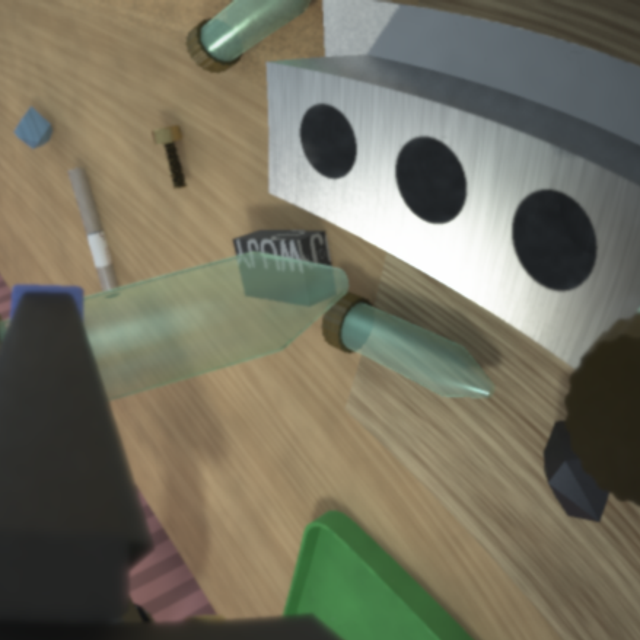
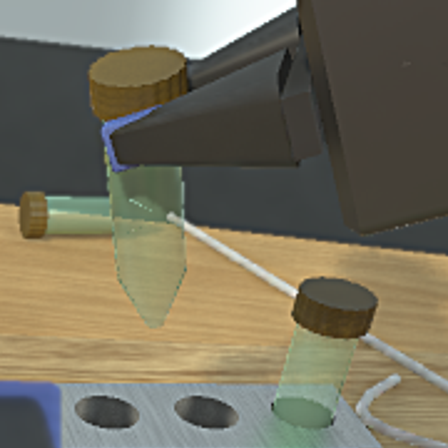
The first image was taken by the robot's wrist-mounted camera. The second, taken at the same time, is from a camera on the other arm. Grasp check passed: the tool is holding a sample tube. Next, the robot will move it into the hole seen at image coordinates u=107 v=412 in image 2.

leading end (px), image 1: (342, 280)
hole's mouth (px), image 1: (429, 180)
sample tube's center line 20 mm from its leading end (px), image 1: (246, 307)
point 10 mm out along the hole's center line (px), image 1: (405, 188)
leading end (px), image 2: (154, 323)
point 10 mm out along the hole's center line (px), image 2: (112, 382)
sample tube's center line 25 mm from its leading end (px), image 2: (149, 241)
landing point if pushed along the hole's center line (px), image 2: (132, 433)
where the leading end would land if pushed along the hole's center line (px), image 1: (438, 238)
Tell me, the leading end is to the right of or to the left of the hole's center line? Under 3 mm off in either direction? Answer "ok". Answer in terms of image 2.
right
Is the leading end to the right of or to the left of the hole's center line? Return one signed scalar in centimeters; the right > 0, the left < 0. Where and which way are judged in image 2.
0.84
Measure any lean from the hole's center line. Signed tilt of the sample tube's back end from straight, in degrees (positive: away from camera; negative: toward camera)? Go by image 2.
-10°
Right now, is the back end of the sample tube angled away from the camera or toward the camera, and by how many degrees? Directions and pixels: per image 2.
Toward the camera, 10 degrees
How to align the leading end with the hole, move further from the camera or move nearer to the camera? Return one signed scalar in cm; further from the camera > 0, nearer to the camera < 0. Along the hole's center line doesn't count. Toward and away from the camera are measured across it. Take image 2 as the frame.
0.96
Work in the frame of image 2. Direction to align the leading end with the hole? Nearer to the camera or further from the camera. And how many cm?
0.96 cm further
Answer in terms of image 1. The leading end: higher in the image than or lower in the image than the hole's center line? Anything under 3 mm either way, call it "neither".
lower
